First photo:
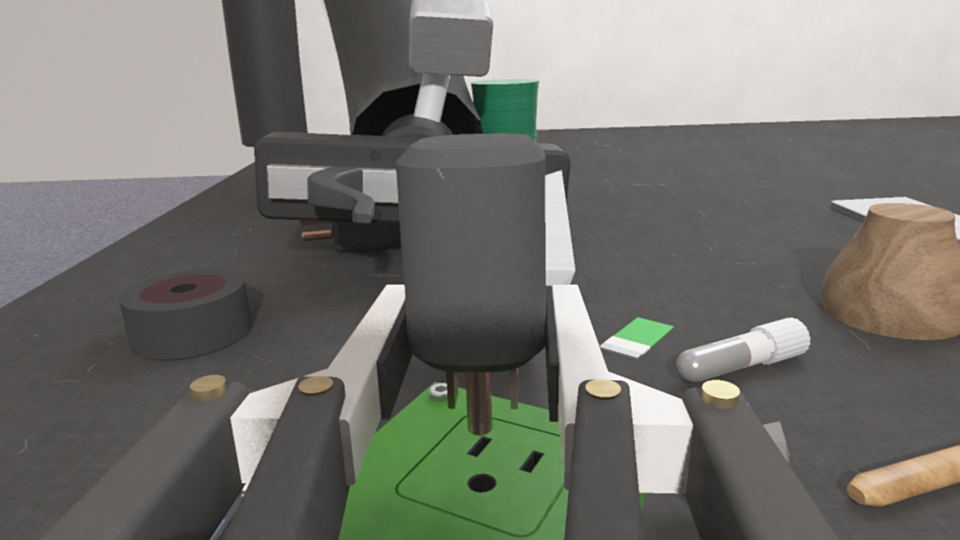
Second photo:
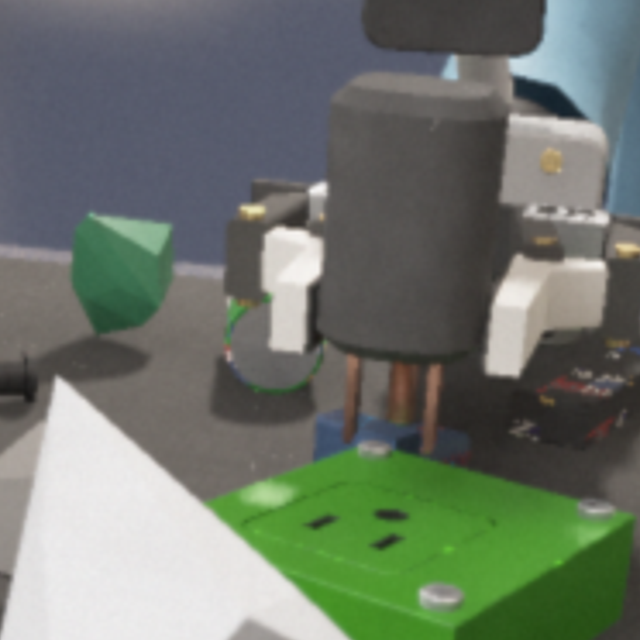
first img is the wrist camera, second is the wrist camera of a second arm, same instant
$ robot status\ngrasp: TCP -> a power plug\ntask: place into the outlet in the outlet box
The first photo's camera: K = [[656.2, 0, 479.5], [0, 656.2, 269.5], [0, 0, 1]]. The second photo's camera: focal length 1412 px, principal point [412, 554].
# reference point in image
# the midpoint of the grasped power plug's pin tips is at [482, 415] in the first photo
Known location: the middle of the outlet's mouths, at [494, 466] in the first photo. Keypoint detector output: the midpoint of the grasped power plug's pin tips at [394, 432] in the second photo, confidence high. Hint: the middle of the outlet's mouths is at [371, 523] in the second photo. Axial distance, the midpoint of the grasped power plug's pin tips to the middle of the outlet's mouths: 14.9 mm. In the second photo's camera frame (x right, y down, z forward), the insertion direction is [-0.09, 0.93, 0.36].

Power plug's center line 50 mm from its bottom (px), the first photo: [472, 163]
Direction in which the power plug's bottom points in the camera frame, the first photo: [0.03, 0.96, 0.29]
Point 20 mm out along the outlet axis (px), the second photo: [381, 405]
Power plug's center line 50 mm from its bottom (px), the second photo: [421, 113]
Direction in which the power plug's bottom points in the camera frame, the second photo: [-0.08, 0.91, 0.41]
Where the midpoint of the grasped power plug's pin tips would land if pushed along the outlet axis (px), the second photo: [387, 518]
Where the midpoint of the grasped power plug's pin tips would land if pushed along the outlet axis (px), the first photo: [484, 477]

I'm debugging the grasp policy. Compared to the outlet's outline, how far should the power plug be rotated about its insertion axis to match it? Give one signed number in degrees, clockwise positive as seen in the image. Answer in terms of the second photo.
24°

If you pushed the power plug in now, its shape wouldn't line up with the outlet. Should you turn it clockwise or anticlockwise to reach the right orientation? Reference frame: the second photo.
Turn it clockwise.

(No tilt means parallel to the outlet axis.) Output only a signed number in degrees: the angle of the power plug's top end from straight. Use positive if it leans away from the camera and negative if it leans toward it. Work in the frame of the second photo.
-3

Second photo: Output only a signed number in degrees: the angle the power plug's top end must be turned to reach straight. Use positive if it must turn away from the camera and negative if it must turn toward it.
3

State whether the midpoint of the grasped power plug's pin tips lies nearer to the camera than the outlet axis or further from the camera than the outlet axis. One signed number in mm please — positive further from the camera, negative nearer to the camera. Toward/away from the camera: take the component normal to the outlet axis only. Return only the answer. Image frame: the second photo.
+3.3

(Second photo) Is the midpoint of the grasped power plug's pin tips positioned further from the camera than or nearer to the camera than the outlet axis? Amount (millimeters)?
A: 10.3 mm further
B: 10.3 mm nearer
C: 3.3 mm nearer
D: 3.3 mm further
D

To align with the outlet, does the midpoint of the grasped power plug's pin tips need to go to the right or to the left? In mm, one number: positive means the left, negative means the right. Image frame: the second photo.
+2.4

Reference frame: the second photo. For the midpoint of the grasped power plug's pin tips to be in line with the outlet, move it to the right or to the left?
Left

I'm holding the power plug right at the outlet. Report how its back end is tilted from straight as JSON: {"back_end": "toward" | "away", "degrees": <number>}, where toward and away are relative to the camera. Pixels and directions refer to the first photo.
{"back_end": "away", "degrees": 3}

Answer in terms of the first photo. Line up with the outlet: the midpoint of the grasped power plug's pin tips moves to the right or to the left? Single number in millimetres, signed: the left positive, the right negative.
-2.3

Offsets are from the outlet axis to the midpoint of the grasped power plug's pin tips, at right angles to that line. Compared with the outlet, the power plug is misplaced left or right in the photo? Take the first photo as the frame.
Left

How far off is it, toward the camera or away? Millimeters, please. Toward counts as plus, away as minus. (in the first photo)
+3.4 mm

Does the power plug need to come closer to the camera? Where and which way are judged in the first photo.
No.
